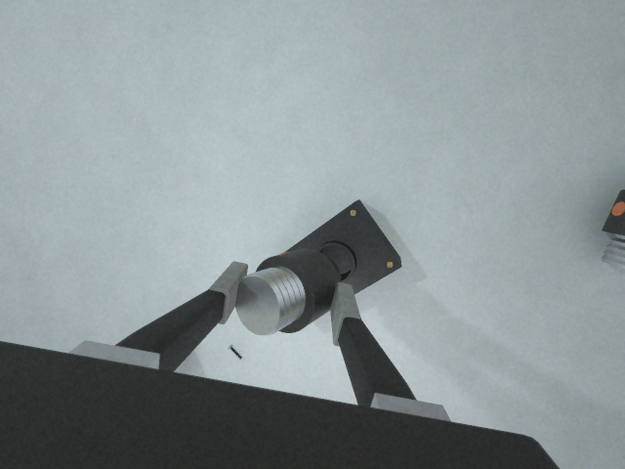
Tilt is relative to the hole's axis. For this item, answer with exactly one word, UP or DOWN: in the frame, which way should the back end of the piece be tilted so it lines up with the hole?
DOWN

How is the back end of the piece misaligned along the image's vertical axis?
Tilted up

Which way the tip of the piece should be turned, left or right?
It should be turned to the left.
